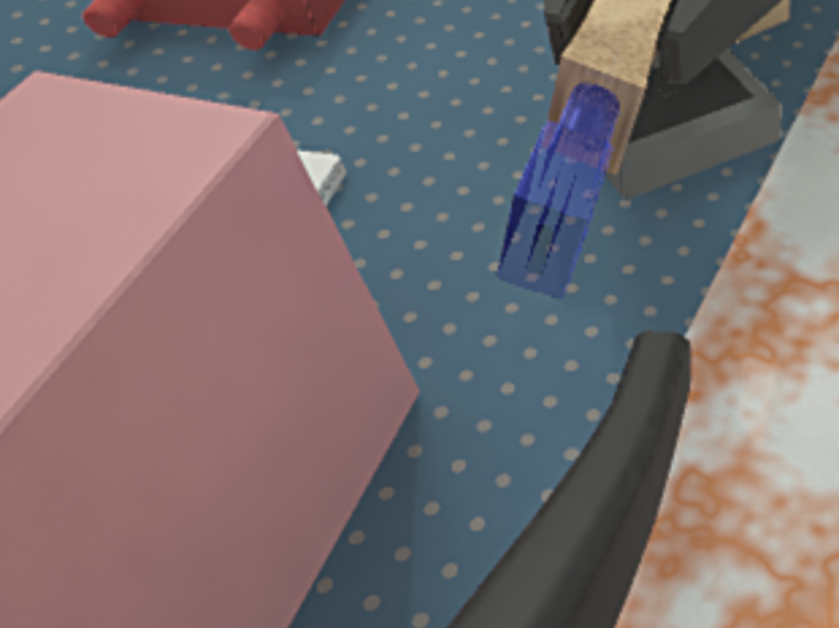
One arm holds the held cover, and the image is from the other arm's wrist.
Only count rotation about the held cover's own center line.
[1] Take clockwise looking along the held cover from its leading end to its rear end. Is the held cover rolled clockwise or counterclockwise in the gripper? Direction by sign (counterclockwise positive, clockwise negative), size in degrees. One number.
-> -19
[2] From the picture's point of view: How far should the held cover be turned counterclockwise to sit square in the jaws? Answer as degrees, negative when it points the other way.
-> +19
